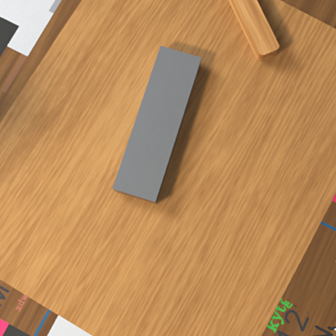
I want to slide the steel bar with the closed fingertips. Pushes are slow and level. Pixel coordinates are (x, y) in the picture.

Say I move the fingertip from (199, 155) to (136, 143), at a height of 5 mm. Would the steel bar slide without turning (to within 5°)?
No
